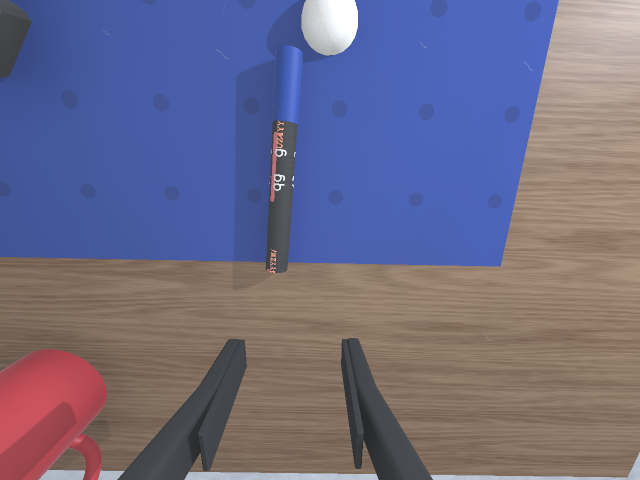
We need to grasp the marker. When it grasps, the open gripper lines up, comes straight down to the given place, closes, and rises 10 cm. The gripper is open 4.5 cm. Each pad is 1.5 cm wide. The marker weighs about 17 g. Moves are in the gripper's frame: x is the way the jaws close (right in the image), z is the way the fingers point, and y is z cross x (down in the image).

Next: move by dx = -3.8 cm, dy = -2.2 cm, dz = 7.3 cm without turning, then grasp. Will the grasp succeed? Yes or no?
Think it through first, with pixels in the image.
Open fingertips: [217, 259] and [279, 259]
Their height above the table: 0.9 cm
Way in: a finger hits the marker at [278, 252].
Answer: No
